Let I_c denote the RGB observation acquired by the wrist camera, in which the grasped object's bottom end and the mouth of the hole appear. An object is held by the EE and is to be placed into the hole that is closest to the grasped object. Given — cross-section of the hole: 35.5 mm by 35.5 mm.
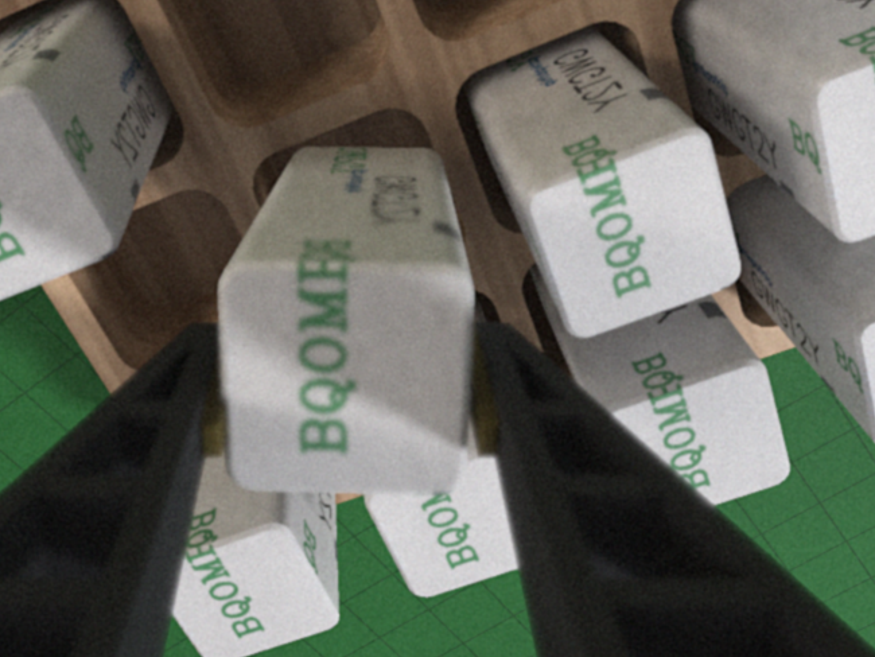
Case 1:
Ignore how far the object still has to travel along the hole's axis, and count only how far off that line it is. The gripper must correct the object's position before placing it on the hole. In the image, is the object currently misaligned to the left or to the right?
To the right

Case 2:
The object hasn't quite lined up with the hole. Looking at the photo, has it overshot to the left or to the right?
It has overshot to the right.

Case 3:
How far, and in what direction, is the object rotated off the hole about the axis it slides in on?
22 degrees clockwise

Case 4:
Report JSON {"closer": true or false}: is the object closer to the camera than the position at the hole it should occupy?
{"closer": true}

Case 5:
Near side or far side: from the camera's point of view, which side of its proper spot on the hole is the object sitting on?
Near side

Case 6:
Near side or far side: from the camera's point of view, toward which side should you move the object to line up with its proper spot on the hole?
Far side

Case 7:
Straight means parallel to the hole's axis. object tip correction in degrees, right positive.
-3

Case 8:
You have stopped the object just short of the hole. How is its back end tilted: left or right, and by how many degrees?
Left, 3°

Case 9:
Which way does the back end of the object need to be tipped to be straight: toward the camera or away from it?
The back end needs to be tipped away from the camera.

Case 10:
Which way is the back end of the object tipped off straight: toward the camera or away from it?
The back end is tipped toward the camera.

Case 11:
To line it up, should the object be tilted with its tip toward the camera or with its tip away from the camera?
Tilt it 11° with its tip toward the camera.
